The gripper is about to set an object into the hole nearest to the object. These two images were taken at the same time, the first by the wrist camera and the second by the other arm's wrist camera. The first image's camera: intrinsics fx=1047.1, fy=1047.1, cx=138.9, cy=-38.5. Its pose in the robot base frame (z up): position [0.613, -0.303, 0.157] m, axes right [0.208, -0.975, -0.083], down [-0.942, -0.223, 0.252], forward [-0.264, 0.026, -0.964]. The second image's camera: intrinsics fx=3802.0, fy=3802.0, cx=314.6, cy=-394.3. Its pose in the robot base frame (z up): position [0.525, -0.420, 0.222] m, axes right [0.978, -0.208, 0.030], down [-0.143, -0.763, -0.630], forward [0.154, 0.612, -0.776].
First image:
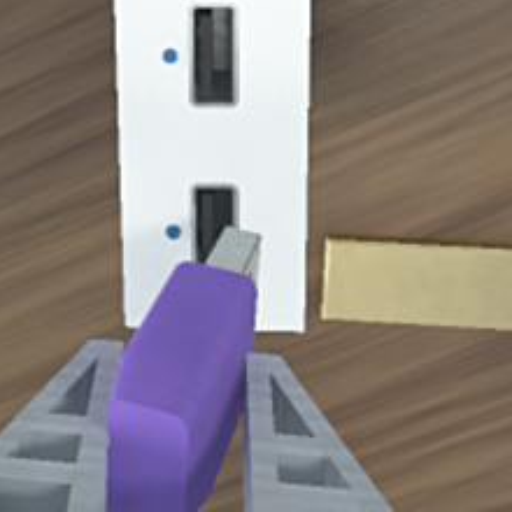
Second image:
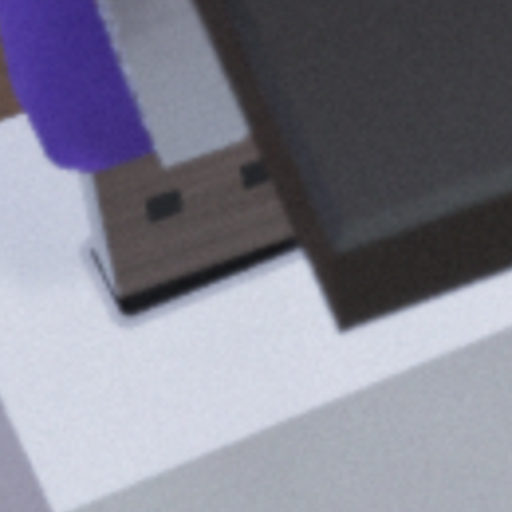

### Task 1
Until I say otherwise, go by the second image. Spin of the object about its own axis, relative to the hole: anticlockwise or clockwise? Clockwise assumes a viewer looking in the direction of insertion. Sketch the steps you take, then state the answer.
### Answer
Across its leading end, its midline runs from x=104, y=273 to x=314, y=198
Matched to the hole, that would run from x=107, y=278 to x=311, y=193
So it's rolled about 4° clockwise
So: Clockwise
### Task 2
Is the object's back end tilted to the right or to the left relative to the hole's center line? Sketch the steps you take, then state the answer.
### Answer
Leading end at x=210, y=235
10 mm back along its center line: x=186, y=103
If it were straight, that would be at x=212, y=138
The difference has a component of 25.8 px to the left
At about 19.36 px/mm, that's 25.8 / 19.36 = 1.3 mm
Its back end leans asin(1.3 / 10) = 7° that way, so its leading end points to the right
So: Left
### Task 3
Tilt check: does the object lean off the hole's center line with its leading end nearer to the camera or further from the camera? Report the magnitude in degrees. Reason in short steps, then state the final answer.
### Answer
Leading end at x=210, y=235
10 mm back along its center line: x=186, y=103
If it were straight, that would be at x=212, y=138
The difference has a component of 38.7 px further from the camera
At about 16.67 px/mm, that's 38.7 / 16.67 = 2.3 mm
Its back end leans asin(2.3 / 10) = 13° that way, so its leading end points nearer to the camera
So: 13° nearer
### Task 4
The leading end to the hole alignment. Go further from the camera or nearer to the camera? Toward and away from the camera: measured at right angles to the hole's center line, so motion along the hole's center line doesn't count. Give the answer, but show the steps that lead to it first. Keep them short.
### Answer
The second image: leading end at x=210, y=235, hole at x=208, y=242
The first image: leading end at x=240, y=272, hole at x=214, y=231
Let g be the gap along the axis, d the offset away from the second image's camera, and s the offset to the right in the second image
s ≈ 0.1 mm
In the second image it looks 0.3 mm out along the axis: 0.49 g + 0.87 d = 0.3
In the first image it looks 4.6 mm out along the axis: 0.48 g - 0.35 d - 0.8 s = 4.6
Solving: g = 7.1 mm, d = -3.6 mm
So: Further
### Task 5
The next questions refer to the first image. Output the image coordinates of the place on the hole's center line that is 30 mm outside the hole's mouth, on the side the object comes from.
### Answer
x=210, y=380
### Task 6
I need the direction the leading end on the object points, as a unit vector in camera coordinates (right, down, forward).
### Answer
[0.35, -0.26, 0.90]
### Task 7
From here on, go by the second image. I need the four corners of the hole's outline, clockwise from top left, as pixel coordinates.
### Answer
x=87, y=247, x=291, y=166, x=330, y=237, x=123, y=321
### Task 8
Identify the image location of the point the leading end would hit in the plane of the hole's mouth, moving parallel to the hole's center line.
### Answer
x=209, y=300
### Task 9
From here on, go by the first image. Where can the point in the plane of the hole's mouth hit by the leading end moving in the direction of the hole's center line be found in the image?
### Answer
x=240, y=242
